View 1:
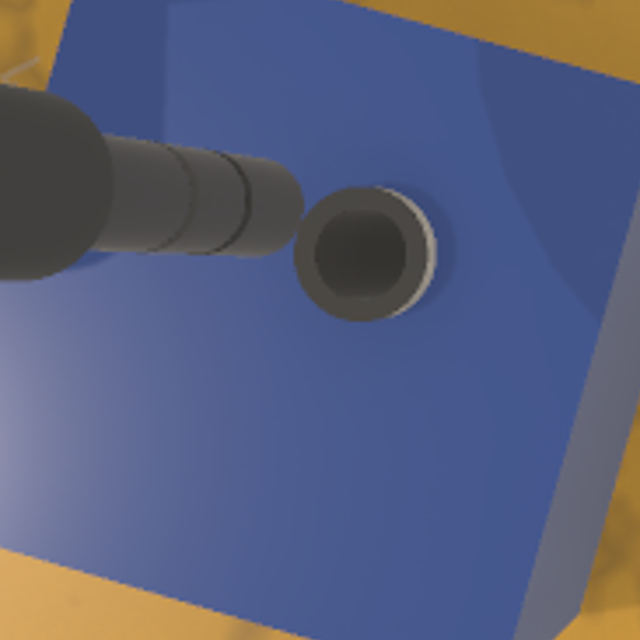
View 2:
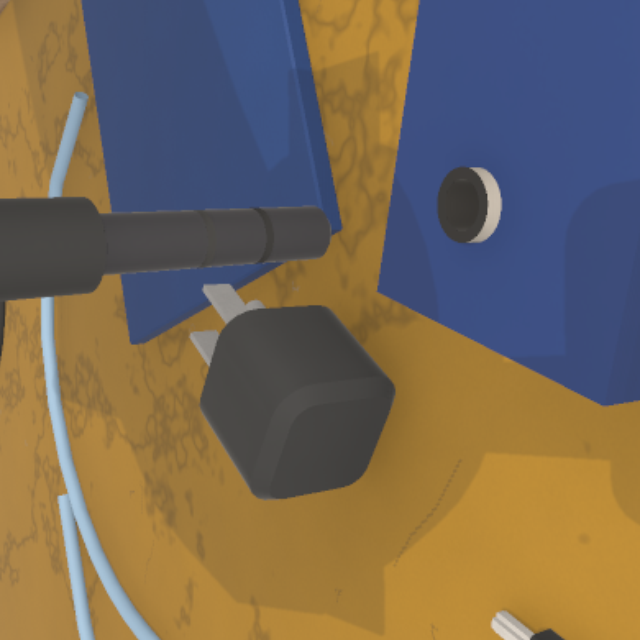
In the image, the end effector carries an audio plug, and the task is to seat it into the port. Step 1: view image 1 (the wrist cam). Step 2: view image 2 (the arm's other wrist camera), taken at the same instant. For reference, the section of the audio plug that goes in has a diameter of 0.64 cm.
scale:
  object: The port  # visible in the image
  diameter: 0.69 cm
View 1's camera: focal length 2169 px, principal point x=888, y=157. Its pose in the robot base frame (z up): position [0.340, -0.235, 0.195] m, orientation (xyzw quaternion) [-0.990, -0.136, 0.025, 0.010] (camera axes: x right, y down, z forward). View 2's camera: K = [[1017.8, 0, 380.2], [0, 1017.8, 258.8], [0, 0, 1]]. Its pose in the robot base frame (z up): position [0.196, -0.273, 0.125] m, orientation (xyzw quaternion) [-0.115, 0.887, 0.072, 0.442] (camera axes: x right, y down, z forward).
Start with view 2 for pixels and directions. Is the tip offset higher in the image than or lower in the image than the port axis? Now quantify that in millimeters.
lower, 3.4 mm

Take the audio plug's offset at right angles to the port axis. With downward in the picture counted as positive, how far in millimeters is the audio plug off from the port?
+3.4 mm

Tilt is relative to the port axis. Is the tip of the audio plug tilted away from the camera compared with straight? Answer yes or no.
yes

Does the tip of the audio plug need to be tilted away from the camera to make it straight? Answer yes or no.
no

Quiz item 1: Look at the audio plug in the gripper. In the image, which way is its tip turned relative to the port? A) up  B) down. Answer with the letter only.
A

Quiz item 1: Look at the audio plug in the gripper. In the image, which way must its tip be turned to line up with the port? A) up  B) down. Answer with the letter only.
B
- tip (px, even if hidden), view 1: x=262, y=207
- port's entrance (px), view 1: x=360, y=254
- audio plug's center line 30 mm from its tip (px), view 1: x=22, y=185
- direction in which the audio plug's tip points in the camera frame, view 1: [0.12, 0.06, 0.99]
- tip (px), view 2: x=320, y=232
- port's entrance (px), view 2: x=461, y=204
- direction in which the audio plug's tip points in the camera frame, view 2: [0.75, -0.06, 0.65]
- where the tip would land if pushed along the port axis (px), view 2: x=461, y=230
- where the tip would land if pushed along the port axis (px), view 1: x=363, y=208

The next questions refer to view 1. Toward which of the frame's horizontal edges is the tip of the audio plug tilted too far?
Toward the bottom edge

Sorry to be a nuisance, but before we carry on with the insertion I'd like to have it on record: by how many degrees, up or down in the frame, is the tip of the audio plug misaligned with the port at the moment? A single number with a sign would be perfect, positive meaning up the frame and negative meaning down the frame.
-2°

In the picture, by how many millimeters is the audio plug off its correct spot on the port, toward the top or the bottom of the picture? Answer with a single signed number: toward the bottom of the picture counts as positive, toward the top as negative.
-3.4 mm

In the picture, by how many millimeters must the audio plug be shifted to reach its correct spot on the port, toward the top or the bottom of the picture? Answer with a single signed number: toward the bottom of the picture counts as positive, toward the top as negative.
+3.4 mm
